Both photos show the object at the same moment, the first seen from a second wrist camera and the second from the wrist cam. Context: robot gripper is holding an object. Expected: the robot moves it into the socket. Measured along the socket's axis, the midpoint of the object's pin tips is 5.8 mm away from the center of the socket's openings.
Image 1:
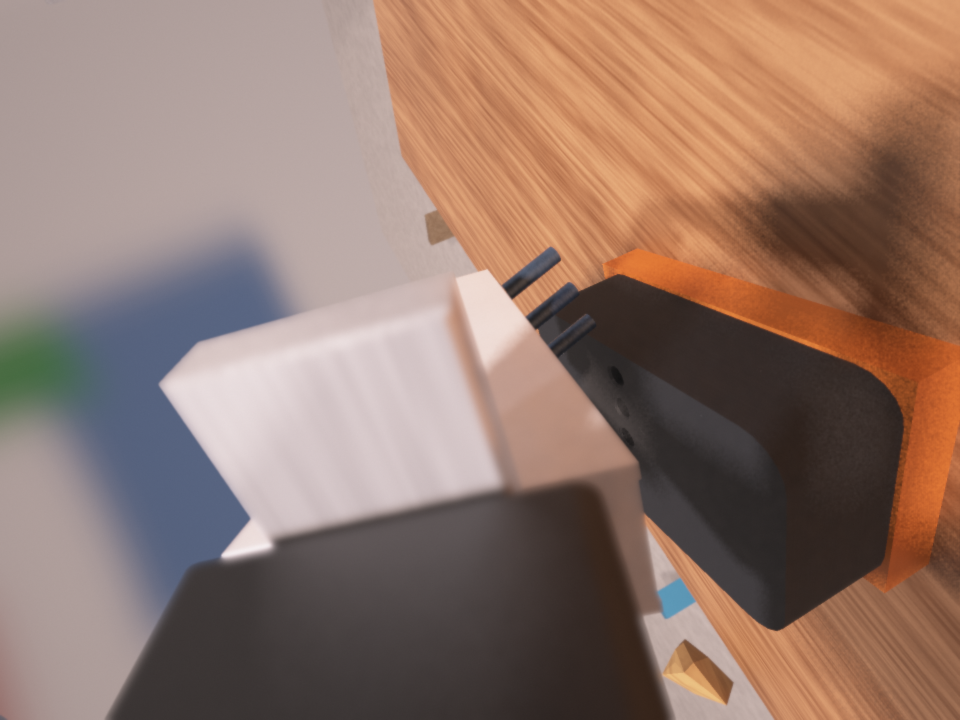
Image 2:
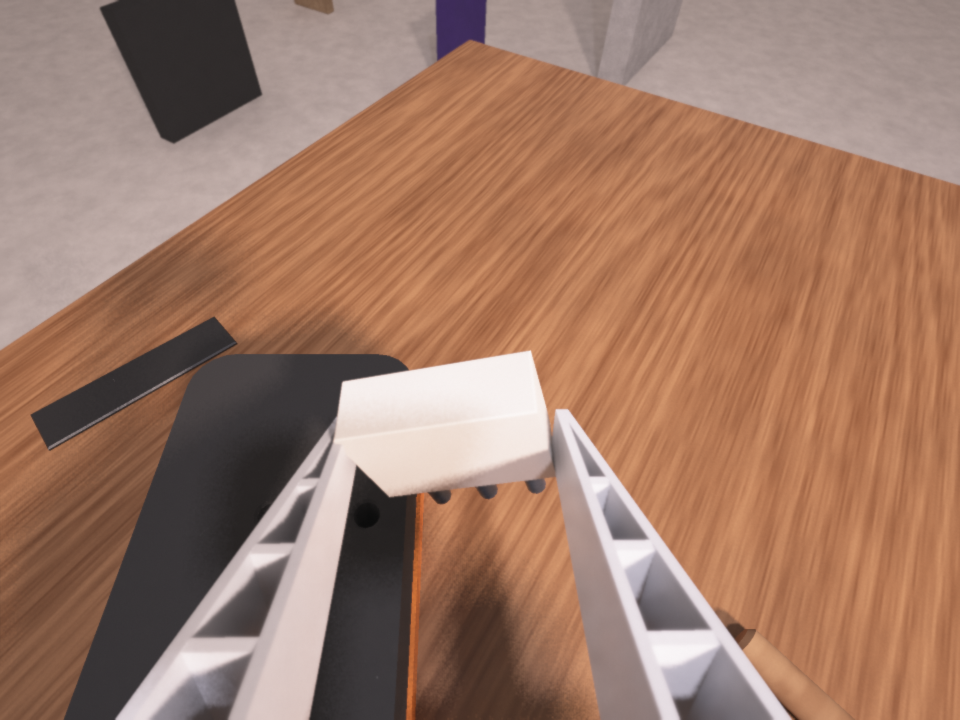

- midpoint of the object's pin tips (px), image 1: (573, 288)
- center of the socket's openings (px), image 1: (621, 408)
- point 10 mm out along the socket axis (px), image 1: (593, 422)
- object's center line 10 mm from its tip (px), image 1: (545, 311)
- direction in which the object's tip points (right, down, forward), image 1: [0.78, -0.63, 0.07]
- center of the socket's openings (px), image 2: (318, 514)
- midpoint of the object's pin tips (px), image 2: (488, 490)
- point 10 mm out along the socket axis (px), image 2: (309, 498)
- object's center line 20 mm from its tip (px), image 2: (468, 456)
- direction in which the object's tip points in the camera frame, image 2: [0.25, 0.56, 0.79]
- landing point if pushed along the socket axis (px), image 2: (487, 499)
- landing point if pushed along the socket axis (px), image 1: (591, 280)

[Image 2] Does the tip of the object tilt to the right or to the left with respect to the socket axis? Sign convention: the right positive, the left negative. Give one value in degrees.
16

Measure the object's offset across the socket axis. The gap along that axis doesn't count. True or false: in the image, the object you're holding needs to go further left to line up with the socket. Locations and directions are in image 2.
True

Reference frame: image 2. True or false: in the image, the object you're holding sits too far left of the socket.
False
